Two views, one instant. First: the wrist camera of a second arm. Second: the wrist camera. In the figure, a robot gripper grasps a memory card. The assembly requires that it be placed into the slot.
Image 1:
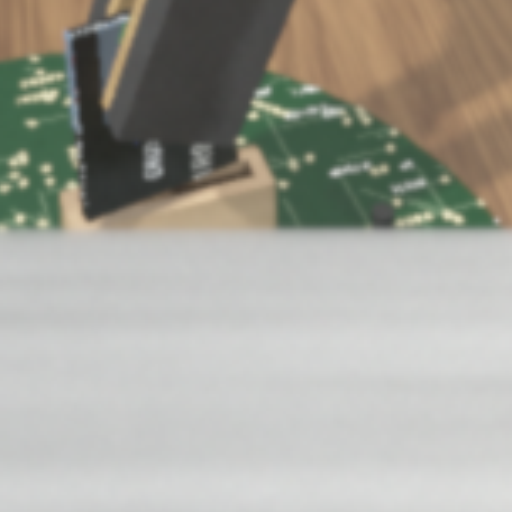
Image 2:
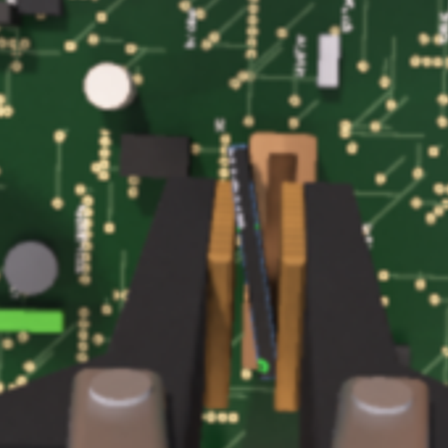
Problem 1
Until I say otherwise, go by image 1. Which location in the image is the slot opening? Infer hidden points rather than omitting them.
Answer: (167, 187)

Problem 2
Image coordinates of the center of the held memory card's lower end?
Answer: (161, 188)

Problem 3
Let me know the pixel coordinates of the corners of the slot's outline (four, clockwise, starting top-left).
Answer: (78, 199), (246, 159), (255, 176), (85, 218)

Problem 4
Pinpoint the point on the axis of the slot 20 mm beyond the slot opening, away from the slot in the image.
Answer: (164, 79)

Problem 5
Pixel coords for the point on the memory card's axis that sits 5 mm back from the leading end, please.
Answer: (160, 161)

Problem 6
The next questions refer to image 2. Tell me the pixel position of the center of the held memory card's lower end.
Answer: (254, 240)

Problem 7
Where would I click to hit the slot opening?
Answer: (279, 252)

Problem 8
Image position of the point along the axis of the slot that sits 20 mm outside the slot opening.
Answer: (279, 270)

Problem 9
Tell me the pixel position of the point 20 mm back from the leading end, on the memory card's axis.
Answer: (253, 253)

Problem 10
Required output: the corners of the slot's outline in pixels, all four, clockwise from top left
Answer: (268, 152), (297, 153), (289, 352), (260, 351)

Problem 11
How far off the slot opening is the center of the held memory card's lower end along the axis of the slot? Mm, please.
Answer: 3 mm

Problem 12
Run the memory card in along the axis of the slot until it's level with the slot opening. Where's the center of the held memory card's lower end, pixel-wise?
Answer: (255, 237)

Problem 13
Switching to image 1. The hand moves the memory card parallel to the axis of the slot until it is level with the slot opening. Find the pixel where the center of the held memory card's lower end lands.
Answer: (162, 206)

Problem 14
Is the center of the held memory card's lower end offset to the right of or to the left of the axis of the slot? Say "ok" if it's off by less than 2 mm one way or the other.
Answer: ok

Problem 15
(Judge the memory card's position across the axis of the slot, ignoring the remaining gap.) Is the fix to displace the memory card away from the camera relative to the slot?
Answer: Yes

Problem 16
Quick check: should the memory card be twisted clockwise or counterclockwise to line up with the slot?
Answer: clockwise

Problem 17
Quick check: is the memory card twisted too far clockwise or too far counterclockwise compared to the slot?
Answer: counterclockwise

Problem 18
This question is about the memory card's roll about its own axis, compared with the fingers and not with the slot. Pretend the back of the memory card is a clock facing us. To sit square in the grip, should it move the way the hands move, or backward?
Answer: It should move the way the hands move, 10°.

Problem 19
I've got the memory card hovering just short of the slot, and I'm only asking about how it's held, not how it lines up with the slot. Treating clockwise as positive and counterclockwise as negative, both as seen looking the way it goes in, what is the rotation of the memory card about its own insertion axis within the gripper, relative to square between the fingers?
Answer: -10°
